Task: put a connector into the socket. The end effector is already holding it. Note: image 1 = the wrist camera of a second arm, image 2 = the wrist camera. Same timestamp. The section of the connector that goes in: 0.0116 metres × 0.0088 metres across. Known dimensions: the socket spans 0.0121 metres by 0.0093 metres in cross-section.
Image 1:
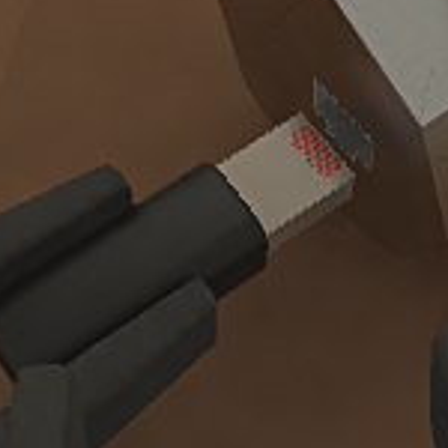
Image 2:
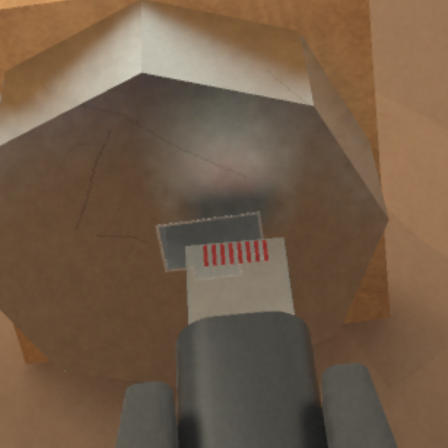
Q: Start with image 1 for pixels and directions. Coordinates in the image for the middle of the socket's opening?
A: (342, 124)
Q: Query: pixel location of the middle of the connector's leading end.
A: (327, 154)
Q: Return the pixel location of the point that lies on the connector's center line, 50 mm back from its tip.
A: (6, 364)
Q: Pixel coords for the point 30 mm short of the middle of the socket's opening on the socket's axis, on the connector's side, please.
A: (161, 242)
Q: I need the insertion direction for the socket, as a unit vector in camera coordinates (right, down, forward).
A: [0.81, -0.49, 0.31]
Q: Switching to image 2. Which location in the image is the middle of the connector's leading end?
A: (236, 261)
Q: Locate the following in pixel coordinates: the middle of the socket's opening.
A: (211, 242)
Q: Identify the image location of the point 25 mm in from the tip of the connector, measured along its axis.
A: (251, 428)
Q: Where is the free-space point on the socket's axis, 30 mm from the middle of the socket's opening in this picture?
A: (225, 438)
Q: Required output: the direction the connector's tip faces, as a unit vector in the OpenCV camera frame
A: [-0.05, -0.58, 0.82]
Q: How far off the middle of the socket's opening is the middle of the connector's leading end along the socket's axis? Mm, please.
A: 4.9 mm
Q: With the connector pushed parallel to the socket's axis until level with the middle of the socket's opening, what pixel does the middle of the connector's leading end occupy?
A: (233, 233)
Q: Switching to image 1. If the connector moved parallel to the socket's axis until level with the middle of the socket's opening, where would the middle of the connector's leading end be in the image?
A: (355, 135)
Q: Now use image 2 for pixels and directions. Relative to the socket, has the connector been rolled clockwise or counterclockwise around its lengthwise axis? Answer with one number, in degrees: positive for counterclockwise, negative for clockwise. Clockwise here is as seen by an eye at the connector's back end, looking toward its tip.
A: -3
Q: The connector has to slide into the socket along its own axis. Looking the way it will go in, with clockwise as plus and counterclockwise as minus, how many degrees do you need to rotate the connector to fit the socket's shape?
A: -3°
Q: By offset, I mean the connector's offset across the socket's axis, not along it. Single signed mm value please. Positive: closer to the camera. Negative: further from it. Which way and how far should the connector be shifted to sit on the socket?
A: -1.1
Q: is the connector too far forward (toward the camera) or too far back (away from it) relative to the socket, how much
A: too far forward, 1.1 mm
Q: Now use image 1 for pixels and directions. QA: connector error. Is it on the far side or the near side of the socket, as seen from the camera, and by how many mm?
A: Near side, 2.0 mm
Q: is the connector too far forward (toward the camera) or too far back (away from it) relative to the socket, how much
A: too far forward, 2.0 mm
